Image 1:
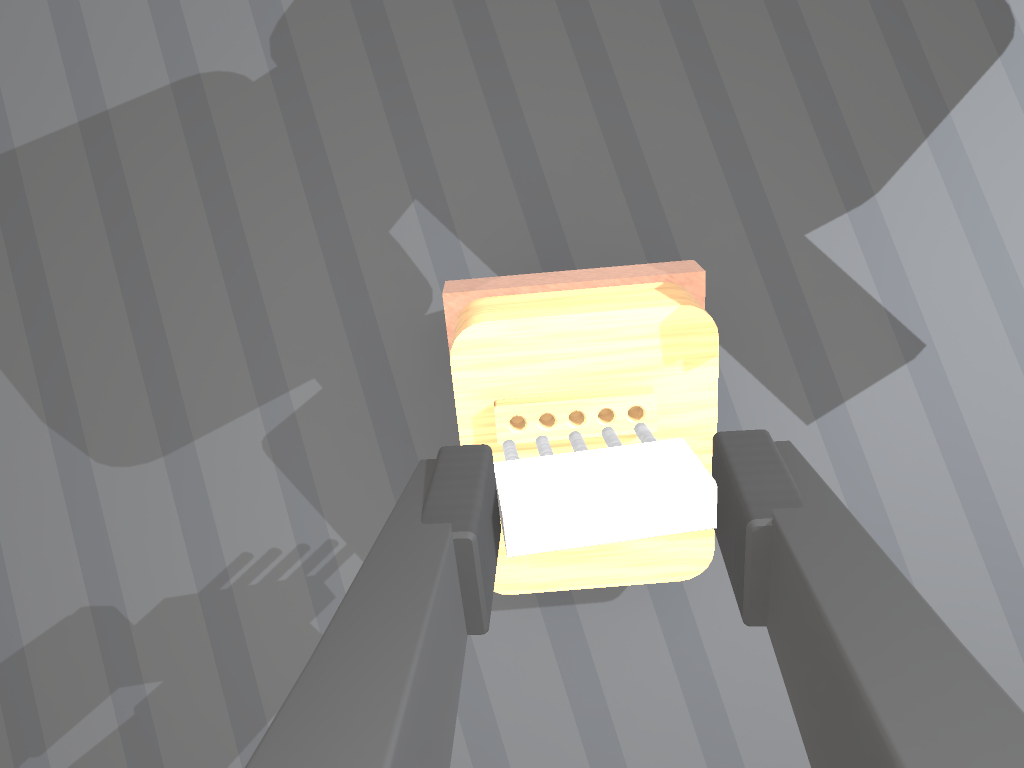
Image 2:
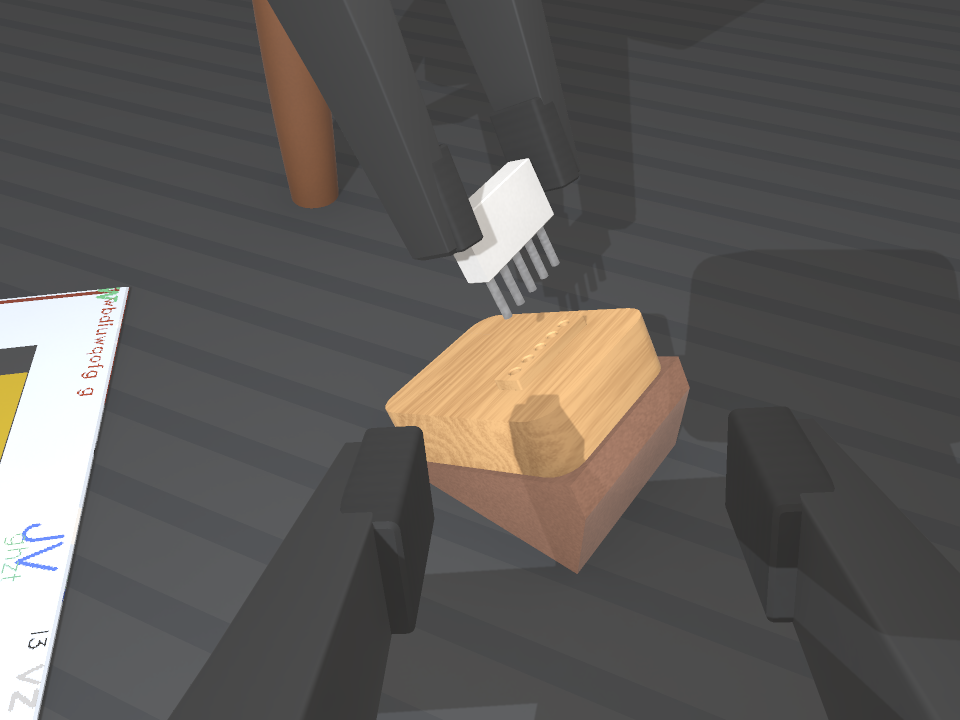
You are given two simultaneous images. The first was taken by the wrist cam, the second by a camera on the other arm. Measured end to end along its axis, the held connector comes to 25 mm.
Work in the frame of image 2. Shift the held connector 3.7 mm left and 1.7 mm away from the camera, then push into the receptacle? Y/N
No. Tilt the held connector's back end 2 deg right and 5 deg away from the camera, pivoting on its leading end. Then make that move, and guide it straight in.
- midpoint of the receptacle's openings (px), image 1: [576, 419]
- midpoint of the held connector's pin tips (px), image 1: [575, 436]
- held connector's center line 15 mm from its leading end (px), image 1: [595, 482]
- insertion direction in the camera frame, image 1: [-0.02, -0.38, 0.92]
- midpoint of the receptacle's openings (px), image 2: [539, 346]
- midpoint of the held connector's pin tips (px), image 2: [532, 289]
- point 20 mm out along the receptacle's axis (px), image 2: [506, 271]
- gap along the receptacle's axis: 14.1 mm
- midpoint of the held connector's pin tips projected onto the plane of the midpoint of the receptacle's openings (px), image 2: [555, 342]
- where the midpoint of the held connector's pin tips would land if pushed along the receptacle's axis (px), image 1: [566, 399]
